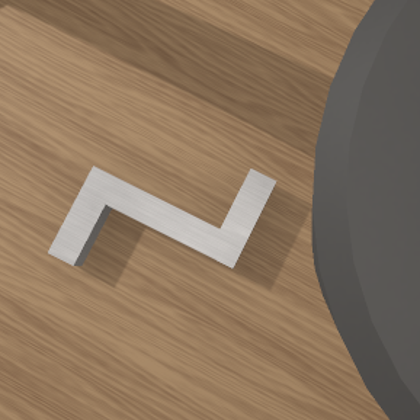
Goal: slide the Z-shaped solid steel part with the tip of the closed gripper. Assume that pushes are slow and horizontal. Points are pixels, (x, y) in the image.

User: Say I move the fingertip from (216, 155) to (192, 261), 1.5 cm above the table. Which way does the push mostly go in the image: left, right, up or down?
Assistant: down

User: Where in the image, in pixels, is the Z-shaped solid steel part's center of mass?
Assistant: (164, 218)

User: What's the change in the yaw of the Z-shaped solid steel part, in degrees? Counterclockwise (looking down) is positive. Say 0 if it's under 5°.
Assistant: -26
